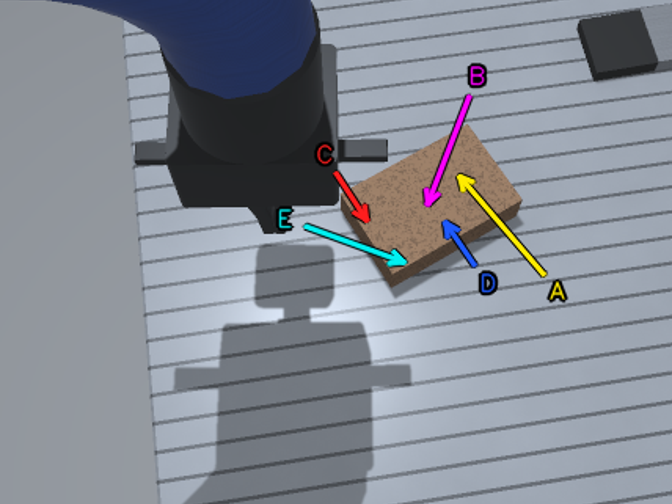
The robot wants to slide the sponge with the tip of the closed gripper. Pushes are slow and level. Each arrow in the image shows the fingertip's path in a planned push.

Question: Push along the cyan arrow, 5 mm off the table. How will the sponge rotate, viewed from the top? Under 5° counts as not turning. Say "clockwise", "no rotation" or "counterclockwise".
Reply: counterclockwise
